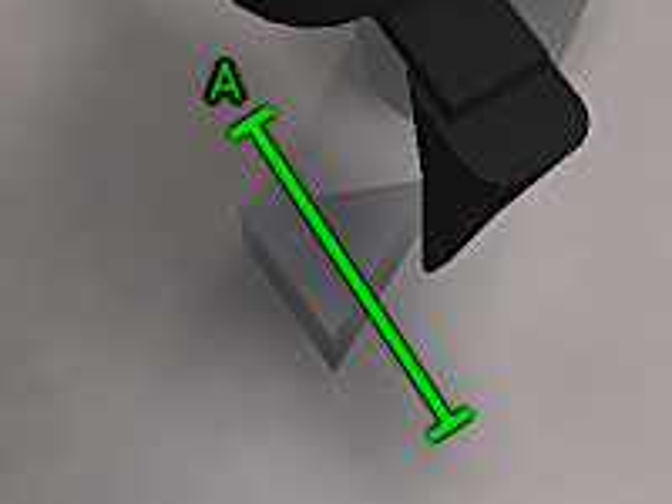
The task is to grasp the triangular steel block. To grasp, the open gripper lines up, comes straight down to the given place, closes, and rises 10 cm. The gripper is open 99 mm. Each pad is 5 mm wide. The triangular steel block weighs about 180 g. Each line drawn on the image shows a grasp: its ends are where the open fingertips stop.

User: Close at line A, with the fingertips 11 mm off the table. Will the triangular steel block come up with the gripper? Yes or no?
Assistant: Yes
